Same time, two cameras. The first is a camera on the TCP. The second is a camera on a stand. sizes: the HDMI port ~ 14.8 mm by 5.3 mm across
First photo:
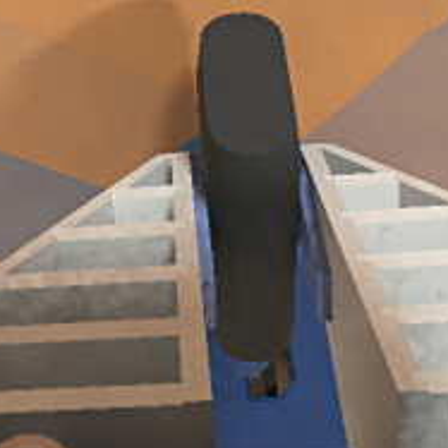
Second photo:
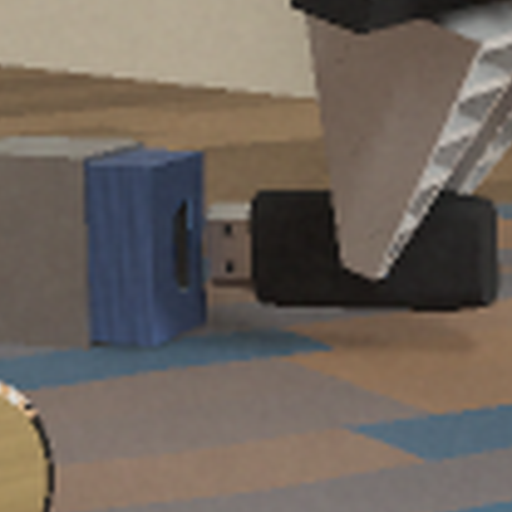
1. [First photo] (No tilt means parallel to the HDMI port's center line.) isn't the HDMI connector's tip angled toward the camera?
no
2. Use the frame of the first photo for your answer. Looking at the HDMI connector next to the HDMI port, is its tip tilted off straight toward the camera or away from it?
Its tip is tilted off away from the camera.
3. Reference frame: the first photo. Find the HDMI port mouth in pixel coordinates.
(267, 341)
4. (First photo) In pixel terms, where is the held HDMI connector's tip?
(248, 323)
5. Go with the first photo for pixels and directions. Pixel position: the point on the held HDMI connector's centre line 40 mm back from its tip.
(246, 129)
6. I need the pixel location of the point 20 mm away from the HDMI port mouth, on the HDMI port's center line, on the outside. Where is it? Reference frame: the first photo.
(262, 253)
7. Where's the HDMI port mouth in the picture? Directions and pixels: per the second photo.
(181, 246)
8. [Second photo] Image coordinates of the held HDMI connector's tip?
(212, 246)
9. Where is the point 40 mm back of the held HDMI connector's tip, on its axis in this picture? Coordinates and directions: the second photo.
(441, 251)
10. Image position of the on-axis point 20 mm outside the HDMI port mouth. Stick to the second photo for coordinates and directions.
(294, 253)
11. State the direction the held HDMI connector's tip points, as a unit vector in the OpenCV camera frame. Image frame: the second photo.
[-0.87, -0.03, 0.49]
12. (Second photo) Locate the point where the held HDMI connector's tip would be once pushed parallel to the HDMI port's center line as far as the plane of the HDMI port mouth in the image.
(187, 244)
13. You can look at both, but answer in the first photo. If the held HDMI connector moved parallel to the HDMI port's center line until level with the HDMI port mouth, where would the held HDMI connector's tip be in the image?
(250, 342)
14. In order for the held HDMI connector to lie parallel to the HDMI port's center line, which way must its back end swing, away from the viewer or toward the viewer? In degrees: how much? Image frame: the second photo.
Away, 2°
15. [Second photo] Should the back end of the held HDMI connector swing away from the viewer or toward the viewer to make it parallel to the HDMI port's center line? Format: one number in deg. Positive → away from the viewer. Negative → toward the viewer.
2
